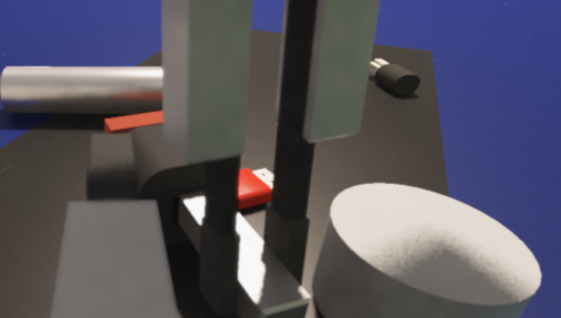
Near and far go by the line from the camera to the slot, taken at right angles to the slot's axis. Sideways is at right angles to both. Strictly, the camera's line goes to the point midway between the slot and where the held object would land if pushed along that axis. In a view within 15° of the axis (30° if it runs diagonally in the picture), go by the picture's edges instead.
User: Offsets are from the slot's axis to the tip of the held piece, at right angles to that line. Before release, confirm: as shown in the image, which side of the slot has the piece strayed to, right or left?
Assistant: Right

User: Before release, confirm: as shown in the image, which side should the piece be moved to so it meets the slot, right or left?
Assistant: Left

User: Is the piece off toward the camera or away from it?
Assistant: toward

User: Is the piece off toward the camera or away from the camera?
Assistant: toward the camera
